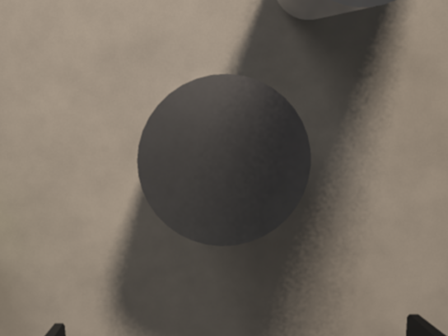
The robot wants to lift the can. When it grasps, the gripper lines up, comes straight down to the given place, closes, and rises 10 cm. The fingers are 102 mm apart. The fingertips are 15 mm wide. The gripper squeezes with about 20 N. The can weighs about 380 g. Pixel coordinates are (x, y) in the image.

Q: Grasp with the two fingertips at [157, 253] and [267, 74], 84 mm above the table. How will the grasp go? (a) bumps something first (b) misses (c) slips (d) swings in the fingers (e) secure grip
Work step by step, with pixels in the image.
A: Way in: clear.
The fingers overlap it by 26 mm from their tips.
Width at the pads: 73 mm
Once gripped, the pads press on it head-on.
Weight: about 380 g
Center of mass: [217, 148], 2 mm horizontally from the middle of where it's gripped
The pads can hold that.
Answer: e
